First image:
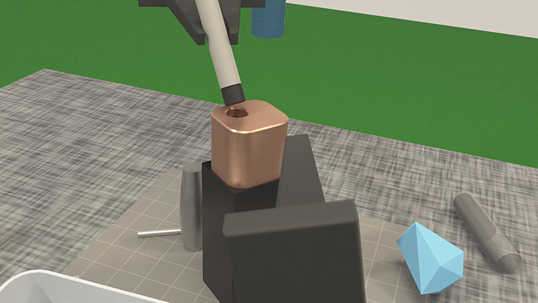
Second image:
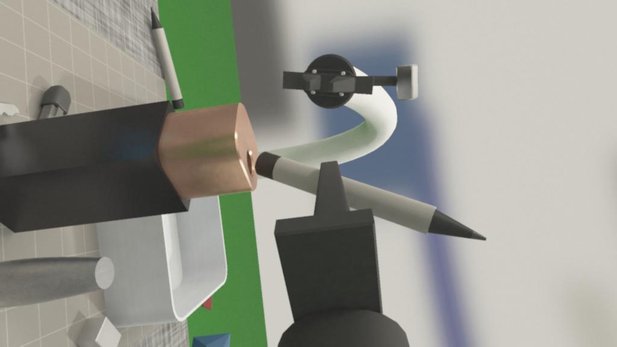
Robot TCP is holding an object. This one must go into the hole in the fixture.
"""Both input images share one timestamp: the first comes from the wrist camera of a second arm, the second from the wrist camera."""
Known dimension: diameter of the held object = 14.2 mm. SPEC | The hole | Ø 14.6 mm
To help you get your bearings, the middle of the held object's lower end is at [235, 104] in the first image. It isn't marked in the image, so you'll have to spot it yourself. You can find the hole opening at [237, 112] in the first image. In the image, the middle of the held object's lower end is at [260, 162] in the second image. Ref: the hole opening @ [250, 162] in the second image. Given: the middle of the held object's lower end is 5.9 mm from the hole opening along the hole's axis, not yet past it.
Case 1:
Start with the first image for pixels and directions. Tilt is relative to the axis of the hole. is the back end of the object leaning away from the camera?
yes

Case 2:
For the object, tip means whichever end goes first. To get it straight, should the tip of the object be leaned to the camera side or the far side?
Lean it 25° to the far side.

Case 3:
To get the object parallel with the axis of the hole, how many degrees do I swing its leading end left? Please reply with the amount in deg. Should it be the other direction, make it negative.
17

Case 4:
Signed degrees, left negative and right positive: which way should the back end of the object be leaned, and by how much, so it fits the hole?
+17°

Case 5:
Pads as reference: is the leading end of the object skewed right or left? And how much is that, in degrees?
Right, 14 degrees

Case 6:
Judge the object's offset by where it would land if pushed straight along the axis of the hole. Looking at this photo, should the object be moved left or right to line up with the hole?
It should be moved right.
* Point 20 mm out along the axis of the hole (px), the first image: [237, 84]
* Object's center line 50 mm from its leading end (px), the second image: [340, 189]
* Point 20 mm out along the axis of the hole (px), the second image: [284, 157]
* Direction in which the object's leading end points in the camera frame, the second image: [-0.88, -0.29, 0.37]
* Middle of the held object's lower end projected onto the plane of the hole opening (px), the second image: [250, 164]
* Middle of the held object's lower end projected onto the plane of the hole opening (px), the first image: [235, 112]
